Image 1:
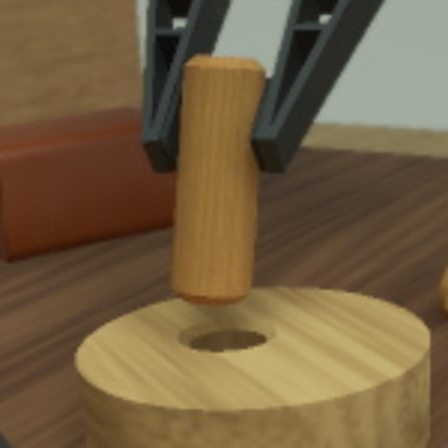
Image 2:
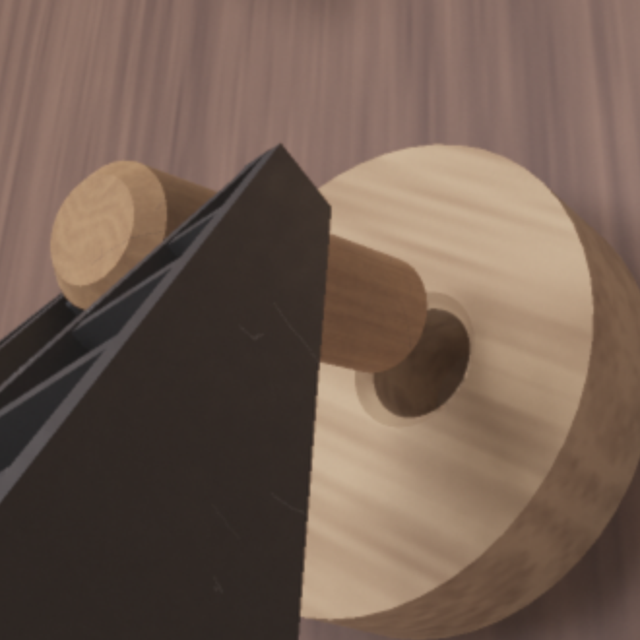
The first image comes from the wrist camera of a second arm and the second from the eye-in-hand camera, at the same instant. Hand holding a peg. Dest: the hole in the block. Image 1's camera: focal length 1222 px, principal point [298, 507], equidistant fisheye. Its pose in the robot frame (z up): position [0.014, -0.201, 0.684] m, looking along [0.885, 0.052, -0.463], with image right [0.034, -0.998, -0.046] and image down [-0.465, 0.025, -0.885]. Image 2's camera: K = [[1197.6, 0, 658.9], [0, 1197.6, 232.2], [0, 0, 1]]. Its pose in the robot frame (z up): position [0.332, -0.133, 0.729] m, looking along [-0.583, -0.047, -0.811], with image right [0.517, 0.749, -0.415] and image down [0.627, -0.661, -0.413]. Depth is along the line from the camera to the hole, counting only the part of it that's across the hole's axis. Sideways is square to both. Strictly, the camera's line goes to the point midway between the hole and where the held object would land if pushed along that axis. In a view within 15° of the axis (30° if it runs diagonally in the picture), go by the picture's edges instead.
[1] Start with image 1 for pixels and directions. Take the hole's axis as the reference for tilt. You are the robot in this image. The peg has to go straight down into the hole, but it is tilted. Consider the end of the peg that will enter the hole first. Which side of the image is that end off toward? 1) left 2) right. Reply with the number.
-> 1

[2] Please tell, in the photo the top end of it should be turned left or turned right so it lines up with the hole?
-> left

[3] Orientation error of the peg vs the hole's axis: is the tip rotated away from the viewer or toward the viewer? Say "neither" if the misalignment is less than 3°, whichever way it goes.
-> toward

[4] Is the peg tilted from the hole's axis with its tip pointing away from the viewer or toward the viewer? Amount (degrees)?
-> 7° toward

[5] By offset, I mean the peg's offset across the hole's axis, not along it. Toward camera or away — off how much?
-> 1.3 mm toward the camera.

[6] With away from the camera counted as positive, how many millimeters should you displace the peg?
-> 1.3 mm
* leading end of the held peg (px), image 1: [210, 300]
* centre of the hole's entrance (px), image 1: [227, 334]
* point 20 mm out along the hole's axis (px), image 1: [219, 233]
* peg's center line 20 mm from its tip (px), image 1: [216, 194]
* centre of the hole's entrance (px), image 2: [413, 358]
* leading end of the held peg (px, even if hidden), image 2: [388, 317]
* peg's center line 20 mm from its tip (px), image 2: [278, 284]
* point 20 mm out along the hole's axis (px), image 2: [315, 302]
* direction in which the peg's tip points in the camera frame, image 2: [0.42, 0.25, 0.87]
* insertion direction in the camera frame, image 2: [0.41, 0.41, 0.81]
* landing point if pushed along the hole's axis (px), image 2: [422, 337]
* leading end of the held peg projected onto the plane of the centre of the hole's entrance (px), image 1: [213, 337]

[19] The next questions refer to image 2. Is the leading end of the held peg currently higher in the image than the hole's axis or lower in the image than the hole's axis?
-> higher

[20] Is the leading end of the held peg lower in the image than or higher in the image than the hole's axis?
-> higher
